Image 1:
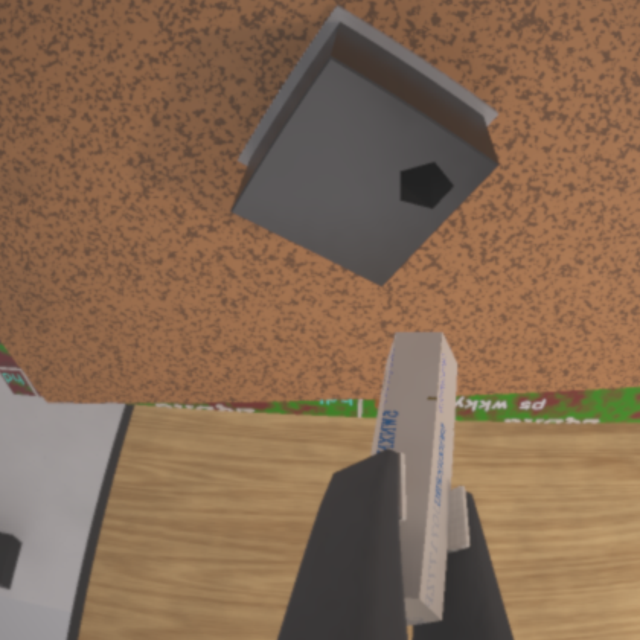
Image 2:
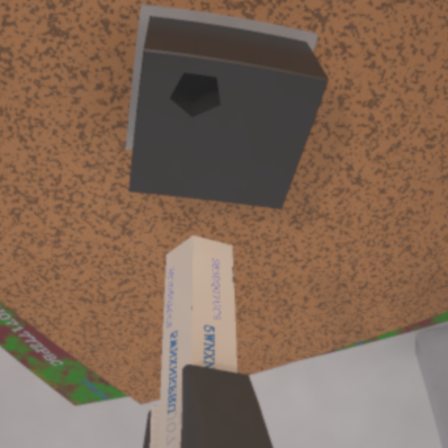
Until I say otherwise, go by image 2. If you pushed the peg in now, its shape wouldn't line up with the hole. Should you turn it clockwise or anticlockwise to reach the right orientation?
Turn it anticlockwise.
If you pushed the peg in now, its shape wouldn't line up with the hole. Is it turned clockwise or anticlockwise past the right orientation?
It's turned clockwise past it.
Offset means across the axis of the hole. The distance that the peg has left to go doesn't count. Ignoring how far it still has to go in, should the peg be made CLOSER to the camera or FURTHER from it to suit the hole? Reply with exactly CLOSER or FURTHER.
CLOSER
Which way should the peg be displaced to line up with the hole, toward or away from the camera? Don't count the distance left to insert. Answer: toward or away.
toward
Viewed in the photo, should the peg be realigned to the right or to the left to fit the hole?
Right
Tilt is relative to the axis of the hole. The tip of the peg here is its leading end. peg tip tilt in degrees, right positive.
2
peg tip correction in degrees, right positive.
-2
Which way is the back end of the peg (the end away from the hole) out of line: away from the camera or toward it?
Away from the camera
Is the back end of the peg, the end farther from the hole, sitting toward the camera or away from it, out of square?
Away from it
